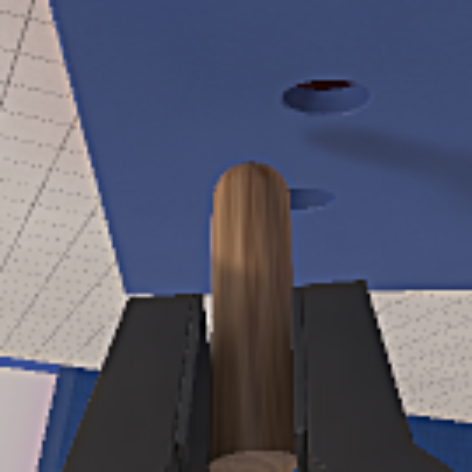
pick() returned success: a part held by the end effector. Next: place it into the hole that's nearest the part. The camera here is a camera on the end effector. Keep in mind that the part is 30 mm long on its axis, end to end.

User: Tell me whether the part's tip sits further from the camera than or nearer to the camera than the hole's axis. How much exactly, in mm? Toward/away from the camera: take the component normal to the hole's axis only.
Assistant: further, 4.1 mm

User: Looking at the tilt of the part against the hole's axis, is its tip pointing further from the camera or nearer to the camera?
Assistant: further

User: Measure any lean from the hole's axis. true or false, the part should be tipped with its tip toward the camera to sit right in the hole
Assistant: true

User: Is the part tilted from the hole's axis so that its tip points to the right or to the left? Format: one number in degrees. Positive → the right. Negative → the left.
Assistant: -1

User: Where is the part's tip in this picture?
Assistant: (251, 167)

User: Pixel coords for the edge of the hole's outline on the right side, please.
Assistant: (369, 98)

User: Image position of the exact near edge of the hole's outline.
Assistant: (328, 80)

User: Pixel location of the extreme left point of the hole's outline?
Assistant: (283, 100)

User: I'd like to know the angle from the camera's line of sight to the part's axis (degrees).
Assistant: 57°

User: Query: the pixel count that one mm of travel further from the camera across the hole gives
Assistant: 4.0

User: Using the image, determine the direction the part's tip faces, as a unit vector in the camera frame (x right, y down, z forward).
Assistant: [-0.10, -0.78, 0.62]

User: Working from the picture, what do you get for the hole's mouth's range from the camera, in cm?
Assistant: 10.6 cm

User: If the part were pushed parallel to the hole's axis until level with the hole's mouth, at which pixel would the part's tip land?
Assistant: (251, 116)
